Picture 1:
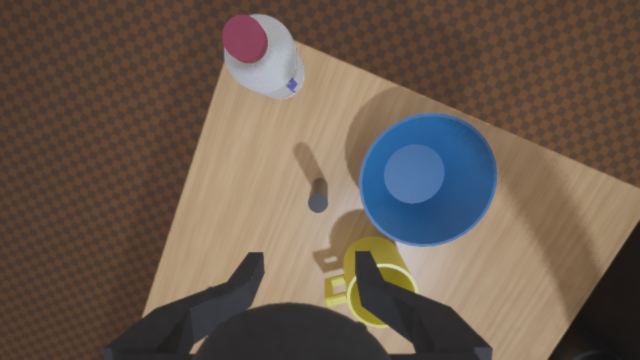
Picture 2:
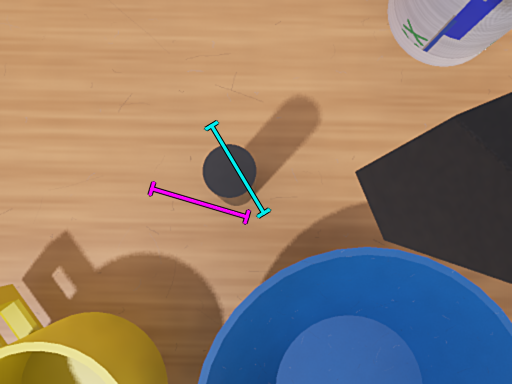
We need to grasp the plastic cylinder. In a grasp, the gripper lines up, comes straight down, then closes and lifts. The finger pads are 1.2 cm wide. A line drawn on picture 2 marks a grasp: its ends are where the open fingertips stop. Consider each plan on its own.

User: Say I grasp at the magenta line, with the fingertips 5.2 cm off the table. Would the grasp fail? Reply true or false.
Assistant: true

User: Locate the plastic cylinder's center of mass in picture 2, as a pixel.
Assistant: (233, 179)

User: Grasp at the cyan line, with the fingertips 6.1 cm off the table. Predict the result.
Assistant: It's held firmly, and lifts cleanly.
